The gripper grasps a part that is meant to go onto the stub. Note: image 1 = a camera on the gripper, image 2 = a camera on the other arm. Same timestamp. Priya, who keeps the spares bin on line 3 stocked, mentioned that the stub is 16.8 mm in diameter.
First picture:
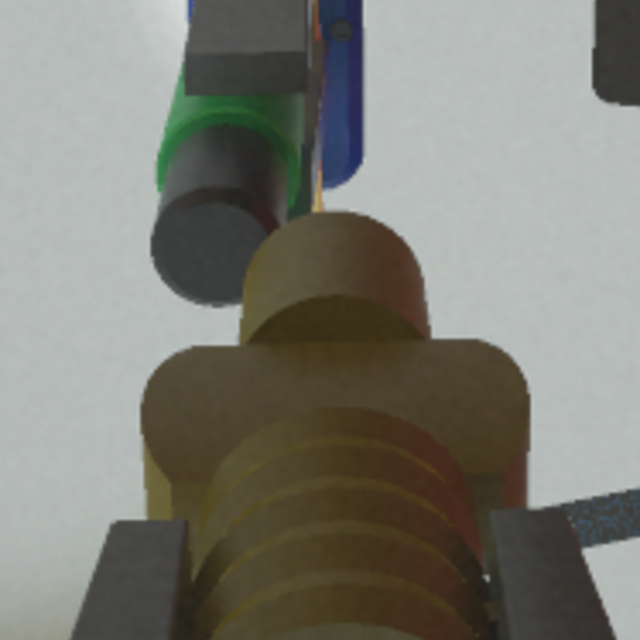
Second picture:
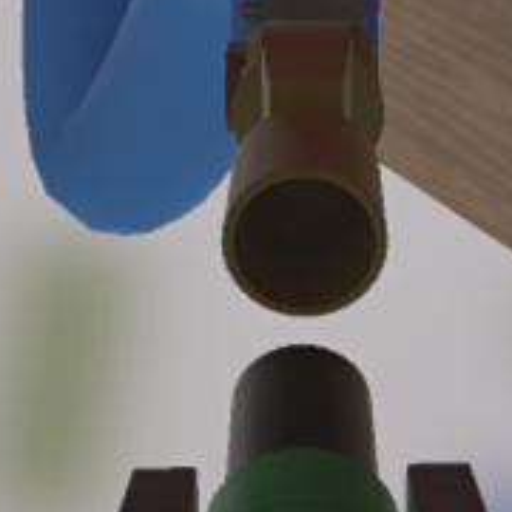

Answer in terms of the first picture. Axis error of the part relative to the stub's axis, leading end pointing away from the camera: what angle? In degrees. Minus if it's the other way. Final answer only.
1.0
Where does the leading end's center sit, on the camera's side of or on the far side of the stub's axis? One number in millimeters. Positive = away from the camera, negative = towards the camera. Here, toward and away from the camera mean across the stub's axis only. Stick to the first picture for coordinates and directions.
-2
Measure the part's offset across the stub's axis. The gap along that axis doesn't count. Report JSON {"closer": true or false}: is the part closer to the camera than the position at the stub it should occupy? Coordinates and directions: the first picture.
{"closer": true}
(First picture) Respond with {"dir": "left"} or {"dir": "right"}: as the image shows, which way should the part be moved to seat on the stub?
{"dir": "left"}
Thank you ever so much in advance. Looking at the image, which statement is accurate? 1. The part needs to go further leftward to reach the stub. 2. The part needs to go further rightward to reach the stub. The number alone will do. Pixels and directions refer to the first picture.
1
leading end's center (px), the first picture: [334, 292]
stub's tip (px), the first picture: [216, 253]
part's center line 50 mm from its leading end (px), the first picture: [339, 548]
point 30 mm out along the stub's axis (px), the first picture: [198, 376]
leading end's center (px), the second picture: [304, 244]
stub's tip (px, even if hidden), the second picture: [301, 398]
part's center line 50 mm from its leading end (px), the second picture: [308, 110]
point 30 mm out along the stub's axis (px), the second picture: [300, 283]
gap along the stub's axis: 13 mm
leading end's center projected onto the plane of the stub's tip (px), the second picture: [305, 290]
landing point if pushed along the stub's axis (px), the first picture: [333, 246]
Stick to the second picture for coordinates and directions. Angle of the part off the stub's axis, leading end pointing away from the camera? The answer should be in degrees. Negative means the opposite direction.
0.1
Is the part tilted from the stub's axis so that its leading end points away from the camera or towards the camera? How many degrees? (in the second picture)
away, 0.1 deg
